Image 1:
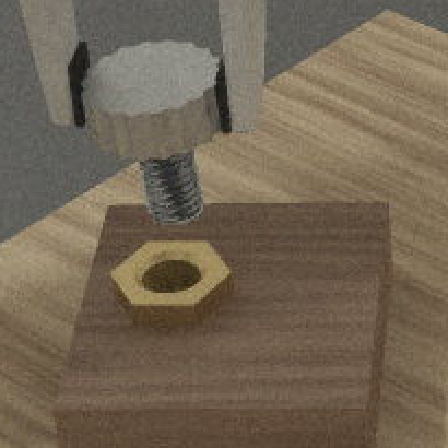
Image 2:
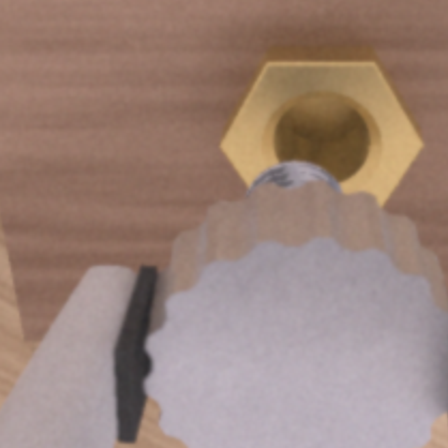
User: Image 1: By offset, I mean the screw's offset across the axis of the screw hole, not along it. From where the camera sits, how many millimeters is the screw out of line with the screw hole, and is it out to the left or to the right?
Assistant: 4.2 mm, to the right

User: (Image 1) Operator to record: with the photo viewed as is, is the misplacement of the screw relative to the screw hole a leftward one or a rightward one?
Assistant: Rightward

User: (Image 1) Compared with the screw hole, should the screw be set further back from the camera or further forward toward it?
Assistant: Further back

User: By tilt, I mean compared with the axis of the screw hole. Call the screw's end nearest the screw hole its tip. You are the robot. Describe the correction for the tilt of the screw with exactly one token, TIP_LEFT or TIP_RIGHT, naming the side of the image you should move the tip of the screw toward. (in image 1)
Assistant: TIP_LEFT

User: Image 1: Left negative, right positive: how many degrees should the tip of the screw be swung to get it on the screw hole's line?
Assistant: -2.8°
